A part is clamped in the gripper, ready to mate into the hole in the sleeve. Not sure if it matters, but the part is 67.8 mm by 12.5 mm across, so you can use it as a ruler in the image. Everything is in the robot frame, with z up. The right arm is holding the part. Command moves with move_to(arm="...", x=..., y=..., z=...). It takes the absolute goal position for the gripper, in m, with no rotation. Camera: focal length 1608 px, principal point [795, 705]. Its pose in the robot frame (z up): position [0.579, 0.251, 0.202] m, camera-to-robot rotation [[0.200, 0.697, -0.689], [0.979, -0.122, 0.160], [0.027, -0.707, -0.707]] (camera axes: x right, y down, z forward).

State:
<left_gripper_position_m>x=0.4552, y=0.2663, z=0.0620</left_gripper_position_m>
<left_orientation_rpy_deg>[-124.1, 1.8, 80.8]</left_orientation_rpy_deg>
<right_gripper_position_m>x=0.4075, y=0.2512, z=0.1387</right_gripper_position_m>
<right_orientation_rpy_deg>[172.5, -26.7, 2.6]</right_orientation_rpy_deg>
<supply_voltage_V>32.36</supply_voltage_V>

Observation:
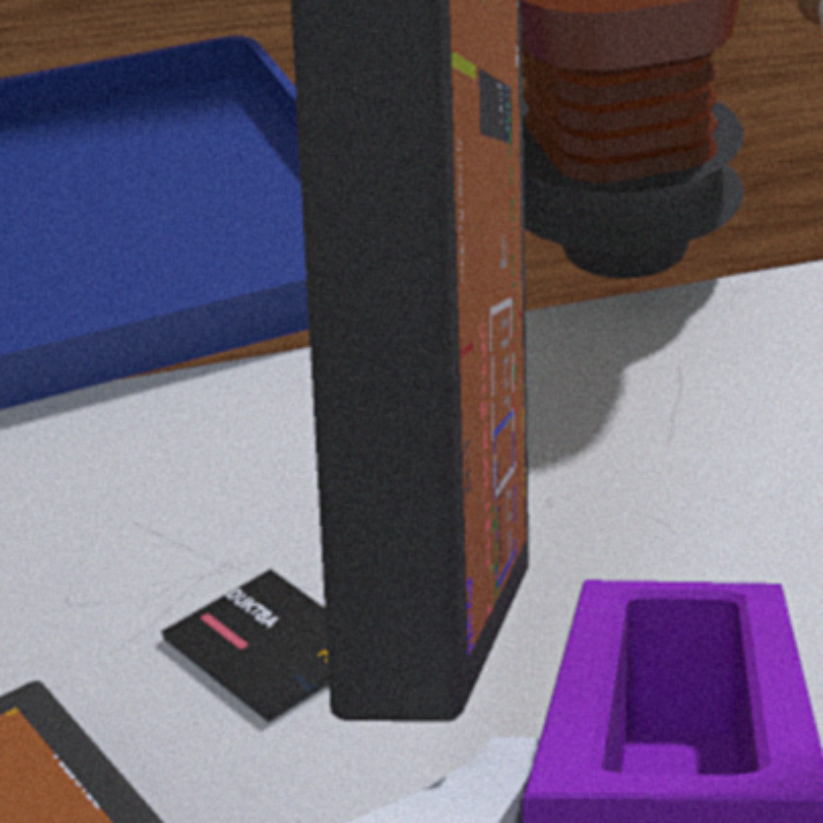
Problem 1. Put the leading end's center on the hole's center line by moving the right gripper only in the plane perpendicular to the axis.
move_to(arm="right", x=0.4182, y=0.2767, z=0.1412)
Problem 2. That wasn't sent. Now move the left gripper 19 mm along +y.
move_to(arm="left", x=0.4552, y=0.2853, z=0.0620)
